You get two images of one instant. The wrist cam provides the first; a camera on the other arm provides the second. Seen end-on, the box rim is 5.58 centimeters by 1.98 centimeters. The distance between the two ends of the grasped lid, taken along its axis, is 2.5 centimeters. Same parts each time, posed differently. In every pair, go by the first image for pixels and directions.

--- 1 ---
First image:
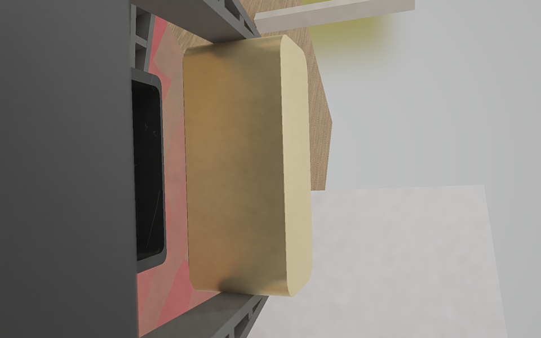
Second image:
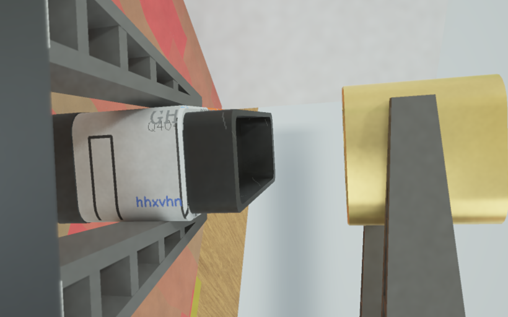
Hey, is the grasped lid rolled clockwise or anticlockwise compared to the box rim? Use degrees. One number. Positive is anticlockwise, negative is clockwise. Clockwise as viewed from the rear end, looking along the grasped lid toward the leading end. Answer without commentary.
0

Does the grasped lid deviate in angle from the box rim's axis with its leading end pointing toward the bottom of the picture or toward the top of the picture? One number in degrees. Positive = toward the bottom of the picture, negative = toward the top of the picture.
0

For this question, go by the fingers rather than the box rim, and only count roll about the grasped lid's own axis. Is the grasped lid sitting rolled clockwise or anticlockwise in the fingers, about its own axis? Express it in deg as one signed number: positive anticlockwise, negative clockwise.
0

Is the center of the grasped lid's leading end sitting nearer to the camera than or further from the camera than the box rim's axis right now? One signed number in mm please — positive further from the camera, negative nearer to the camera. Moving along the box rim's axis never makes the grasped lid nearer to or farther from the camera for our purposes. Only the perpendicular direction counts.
0
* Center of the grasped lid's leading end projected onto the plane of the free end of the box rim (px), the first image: (145, 170)
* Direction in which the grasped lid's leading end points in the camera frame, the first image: [-0.95, 0.03, 0.32]
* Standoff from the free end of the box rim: 20 mm

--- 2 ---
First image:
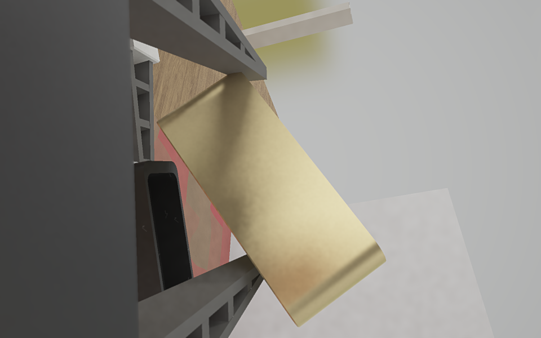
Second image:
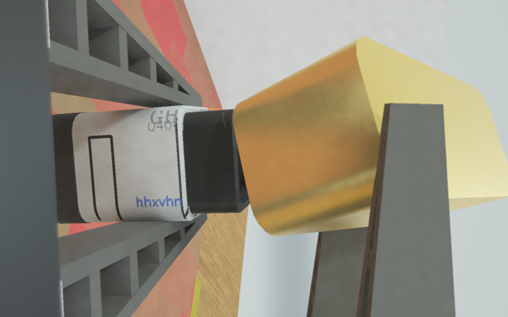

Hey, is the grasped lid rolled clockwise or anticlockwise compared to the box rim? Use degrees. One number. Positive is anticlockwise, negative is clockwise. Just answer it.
-12

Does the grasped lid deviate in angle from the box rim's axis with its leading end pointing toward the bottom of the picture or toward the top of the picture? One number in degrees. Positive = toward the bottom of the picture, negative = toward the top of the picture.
28

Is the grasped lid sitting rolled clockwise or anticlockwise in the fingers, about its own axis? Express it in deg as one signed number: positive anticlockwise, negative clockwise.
-21

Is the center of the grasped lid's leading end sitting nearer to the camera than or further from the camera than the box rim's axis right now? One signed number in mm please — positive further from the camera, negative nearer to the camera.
-5
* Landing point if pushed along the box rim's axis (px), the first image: (163, 232)
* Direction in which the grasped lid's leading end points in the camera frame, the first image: [-0.81, 0.57, -0.12]
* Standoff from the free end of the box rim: 18 mm

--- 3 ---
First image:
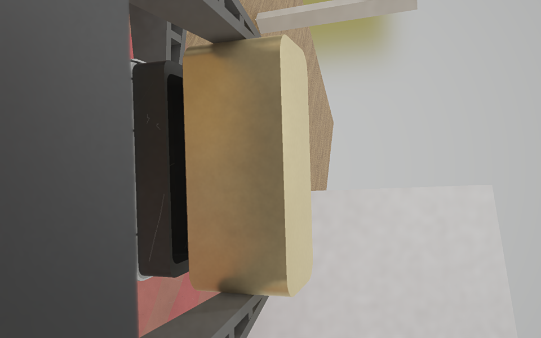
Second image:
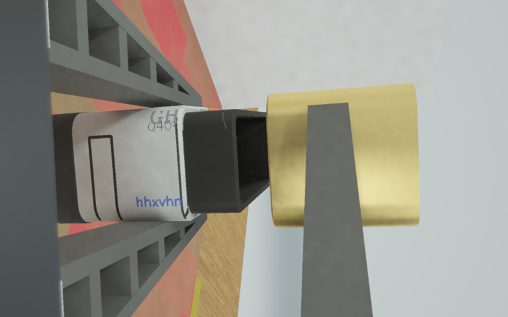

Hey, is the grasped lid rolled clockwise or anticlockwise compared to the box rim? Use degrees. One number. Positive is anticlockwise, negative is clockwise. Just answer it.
0

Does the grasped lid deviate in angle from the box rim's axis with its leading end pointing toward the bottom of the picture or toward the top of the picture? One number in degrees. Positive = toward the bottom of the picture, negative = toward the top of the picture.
0

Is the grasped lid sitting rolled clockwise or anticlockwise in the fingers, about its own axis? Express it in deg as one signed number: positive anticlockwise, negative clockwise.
0

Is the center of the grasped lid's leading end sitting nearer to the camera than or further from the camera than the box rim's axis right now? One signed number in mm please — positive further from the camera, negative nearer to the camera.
0
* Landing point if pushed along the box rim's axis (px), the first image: (186, 169)
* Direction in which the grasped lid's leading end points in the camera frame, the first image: [-0.95, 0.03, 0.32]
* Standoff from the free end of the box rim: 7 mm

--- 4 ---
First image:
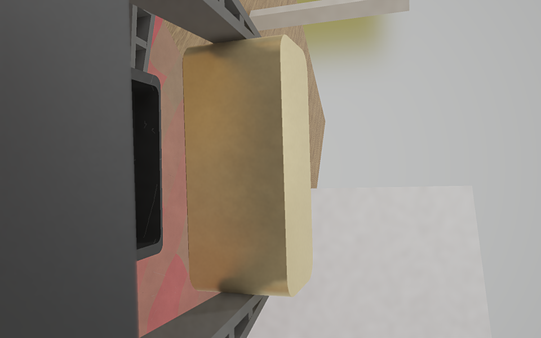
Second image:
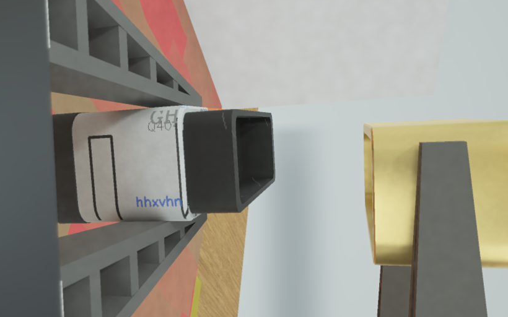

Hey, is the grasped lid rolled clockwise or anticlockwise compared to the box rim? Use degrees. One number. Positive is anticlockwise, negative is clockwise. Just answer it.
0

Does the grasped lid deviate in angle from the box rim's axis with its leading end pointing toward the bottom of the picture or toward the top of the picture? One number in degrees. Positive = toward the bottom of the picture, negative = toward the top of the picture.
1

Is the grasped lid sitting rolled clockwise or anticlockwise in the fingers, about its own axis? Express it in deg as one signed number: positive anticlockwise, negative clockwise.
0

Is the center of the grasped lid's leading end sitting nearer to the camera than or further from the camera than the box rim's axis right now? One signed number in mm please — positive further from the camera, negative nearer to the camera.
-7
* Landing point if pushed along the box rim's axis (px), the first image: (129, 169)
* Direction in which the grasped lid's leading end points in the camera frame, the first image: [-0.95, 0.03, 0.32]
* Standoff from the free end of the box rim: 25 mm

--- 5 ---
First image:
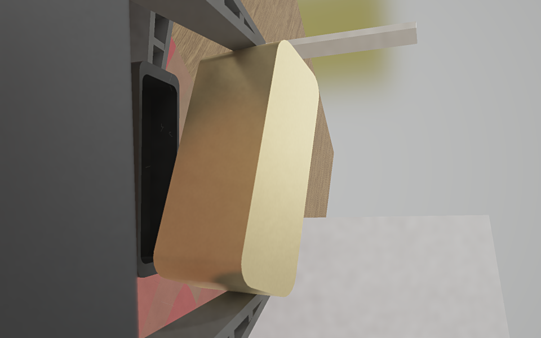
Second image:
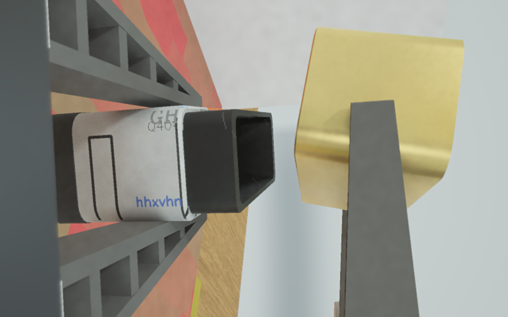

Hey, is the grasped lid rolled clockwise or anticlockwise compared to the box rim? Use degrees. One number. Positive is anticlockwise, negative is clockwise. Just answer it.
-19

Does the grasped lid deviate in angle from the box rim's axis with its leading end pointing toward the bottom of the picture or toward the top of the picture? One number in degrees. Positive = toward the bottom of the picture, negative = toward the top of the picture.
1

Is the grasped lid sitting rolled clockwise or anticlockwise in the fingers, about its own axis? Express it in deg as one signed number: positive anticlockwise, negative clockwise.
-23

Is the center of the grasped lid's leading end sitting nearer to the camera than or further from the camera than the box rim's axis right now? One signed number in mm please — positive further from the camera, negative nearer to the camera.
4
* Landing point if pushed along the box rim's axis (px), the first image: (168, 170)
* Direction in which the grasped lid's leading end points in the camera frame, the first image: [-0.86, 0.04, 0.50]
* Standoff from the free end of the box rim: 12 mm

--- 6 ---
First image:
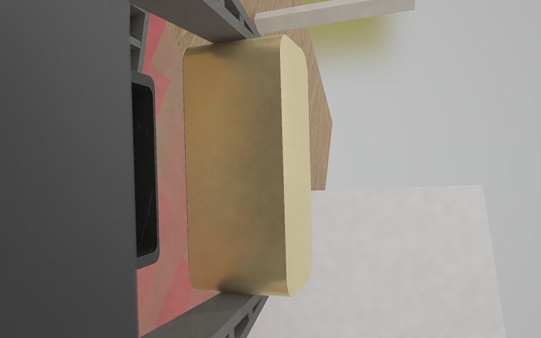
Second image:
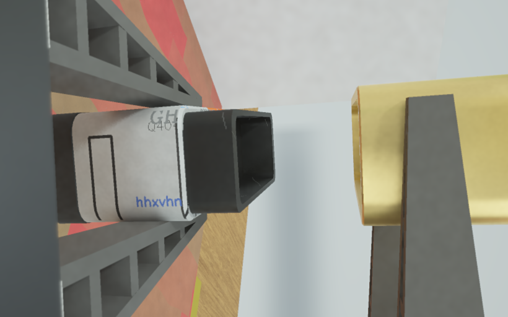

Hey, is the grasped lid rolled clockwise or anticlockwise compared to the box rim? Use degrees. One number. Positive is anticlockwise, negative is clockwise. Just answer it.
0

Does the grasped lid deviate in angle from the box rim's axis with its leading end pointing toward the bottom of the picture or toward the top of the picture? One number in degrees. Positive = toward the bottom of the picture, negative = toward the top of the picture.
0

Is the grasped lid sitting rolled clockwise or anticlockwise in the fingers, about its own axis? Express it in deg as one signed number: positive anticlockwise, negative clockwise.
0

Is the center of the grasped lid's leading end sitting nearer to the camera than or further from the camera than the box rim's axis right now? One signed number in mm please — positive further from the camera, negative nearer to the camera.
0
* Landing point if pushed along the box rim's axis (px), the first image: (137, 170)
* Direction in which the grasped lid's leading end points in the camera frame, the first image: [-0.95, 0.03, 0.32]
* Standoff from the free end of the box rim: 22 mm
